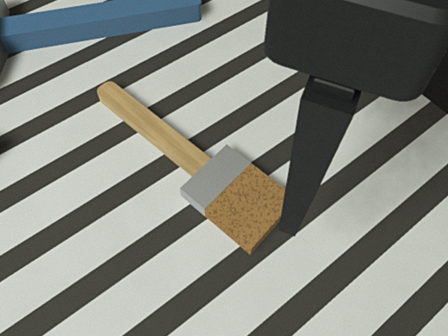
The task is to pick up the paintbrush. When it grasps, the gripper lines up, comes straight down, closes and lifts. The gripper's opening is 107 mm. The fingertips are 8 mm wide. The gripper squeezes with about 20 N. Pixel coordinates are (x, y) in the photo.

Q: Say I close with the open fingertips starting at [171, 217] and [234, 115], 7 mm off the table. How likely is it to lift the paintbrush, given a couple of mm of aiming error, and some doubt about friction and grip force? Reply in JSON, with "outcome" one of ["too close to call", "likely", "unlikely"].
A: {"outcome": "likely"}
